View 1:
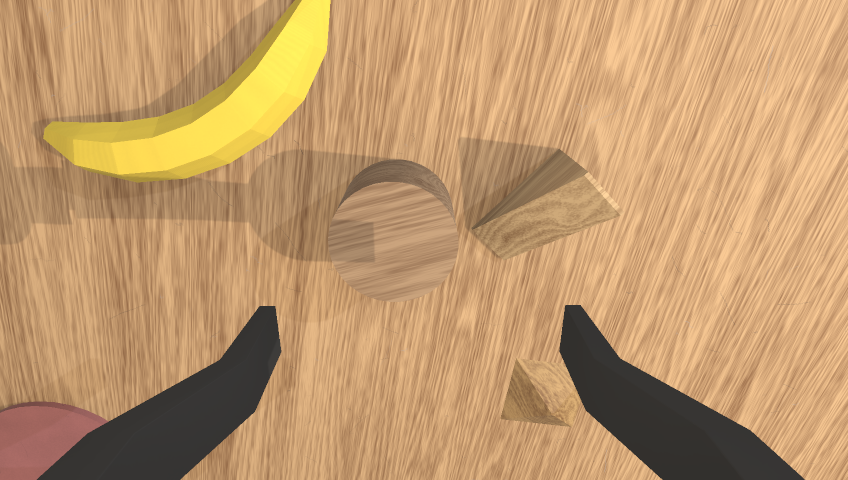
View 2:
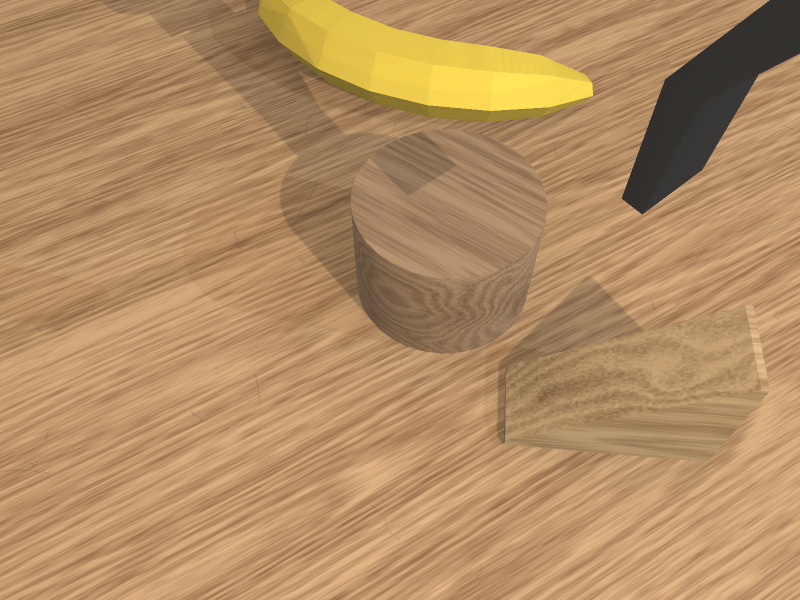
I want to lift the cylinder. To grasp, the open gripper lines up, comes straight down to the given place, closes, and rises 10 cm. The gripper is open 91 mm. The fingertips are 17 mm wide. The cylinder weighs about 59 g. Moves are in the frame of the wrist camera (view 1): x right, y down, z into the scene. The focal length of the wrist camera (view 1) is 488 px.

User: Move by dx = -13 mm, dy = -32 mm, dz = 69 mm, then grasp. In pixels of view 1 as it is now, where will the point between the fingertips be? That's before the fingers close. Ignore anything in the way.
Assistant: (393, 232)

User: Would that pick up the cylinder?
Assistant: Yes.

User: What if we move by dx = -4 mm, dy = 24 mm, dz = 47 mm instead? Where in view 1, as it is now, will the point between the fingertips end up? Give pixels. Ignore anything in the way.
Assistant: (412, 365)
